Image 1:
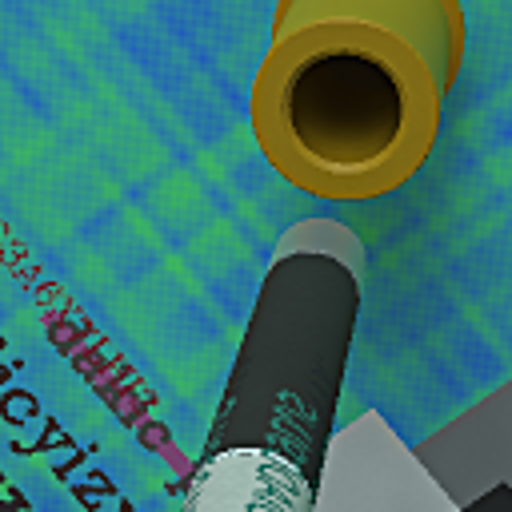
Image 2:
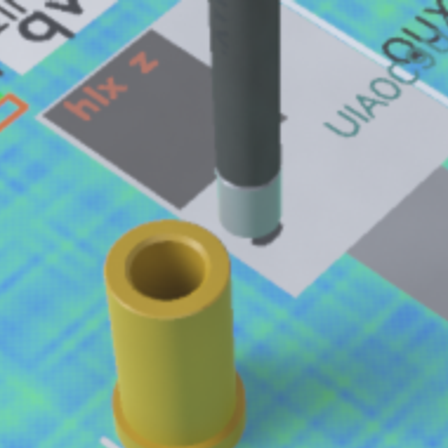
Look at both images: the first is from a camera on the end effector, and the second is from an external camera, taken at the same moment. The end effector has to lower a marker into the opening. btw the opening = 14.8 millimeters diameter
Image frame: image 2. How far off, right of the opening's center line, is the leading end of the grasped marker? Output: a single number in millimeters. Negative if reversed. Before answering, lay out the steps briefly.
Leading end at [249, 217], opening at [167, 267]
Gap along the axis ≈ 13.6 mm
Pushed straight in, it lands at [251, 263]
Its miss has a component of 83.7 px right
Scale that way ≈ 5.14 px/mm
Offset = 83.7 / 5.14 = 16.3 mm
Answer: 16.3
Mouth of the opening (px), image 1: [345, 111]
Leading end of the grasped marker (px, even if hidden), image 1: [320, 260]
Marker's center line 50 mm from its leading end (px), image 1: [279, 405]
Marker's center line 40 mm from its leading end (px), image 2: [245, 61]
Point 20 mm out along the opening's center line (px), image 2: [161, 198]
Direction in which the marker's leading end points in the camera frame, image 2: [-0.01, 0.50, 0.87]
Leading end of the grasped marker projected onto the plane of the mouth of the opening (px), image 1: [329, 228]
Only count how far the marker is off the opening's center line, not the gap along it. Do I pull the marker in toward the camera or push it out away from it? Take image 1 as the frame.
Pull it in toward the camera, 16.1 mm.
